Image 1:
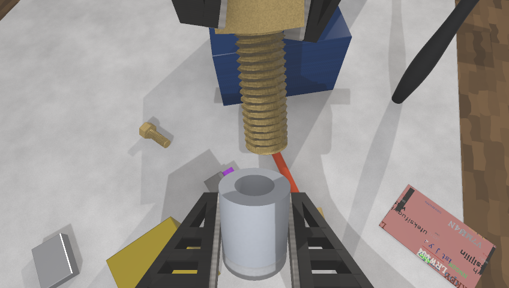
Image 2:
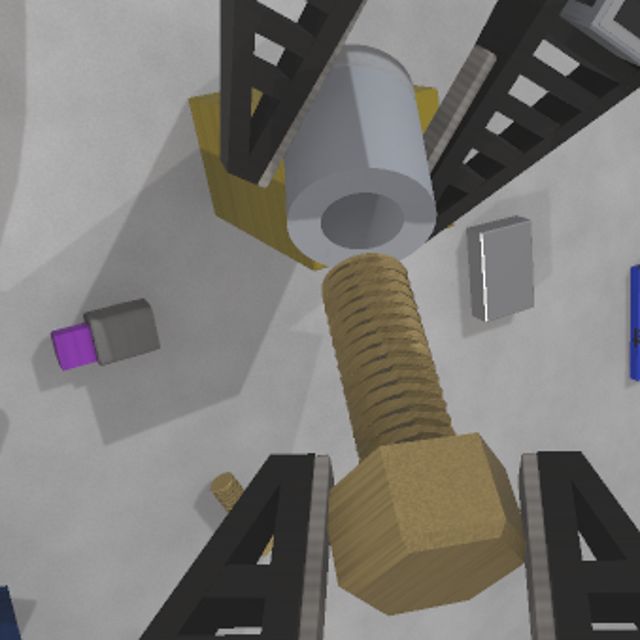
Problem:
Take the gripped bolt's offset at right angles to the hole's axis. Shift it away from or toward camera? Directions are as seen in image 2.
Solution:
Away

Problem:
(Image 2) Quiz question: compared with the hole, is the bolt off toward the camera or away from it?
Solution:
Toward it

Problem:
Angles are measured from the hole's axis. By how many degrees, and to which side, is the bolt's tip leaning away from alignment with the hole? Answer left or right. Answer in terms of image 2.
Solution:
7 degrees, left

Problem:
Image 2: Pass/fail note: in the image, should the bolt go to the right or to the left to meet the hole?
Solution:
To the right

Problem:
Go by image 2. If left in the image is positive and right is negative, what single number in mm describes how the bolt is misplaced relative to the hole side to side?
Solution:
+0.6 mm

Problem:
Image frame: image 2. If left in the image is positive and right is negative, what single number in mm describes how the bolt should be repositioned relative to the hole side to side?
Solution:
-0.6 mm
